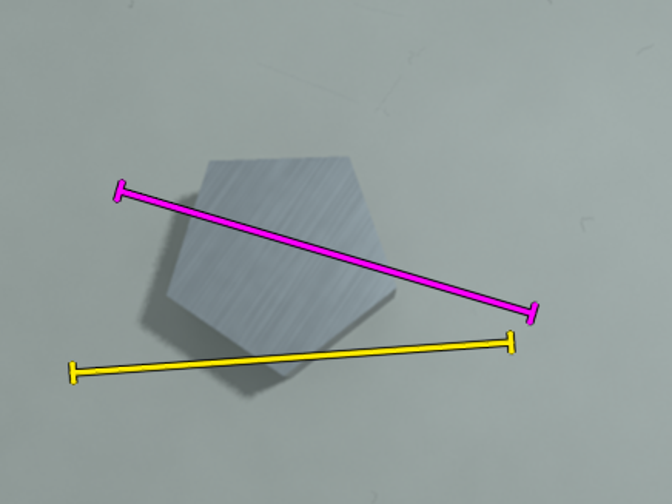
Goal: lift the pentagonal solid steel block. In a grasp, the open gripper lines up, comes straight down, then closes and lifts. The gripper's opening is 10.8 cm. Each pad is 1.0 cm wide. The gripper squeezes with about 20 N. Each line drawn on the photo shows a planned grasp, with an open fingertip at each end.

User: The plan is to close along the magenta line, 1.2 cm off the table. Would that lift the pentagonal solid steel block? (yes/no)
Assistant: yes
